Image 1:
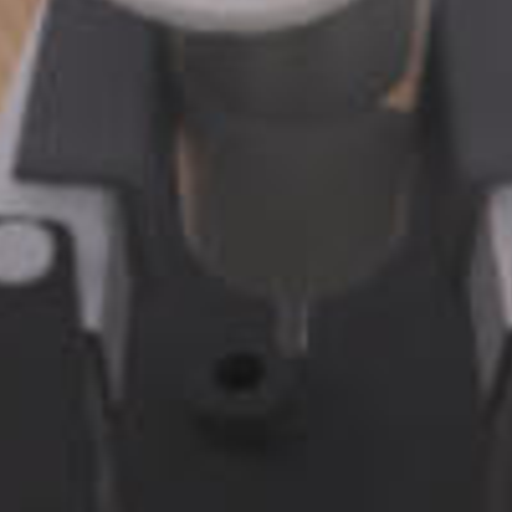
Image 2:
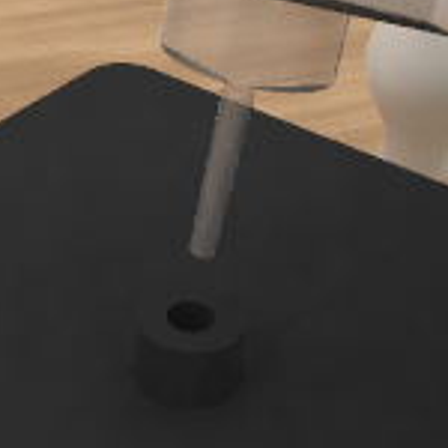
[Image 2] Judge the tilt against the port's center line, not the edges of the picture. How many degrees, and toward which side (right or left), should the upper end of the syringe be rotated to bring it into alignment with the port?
8° to the left
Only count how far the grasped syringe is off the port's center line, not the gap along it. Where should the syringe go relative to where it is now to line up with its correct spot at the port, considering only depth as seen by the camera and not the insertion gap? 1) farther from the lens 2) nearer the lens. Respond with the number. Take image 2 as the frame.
2
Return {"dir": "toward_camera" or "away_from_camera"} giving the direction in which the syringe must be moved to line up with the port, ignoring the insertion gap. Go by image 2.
{"dir": "toward_camera"}
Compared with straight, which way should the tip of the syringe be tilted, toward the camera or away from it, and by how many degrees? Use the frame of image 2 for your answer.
Away from the camera, 8°
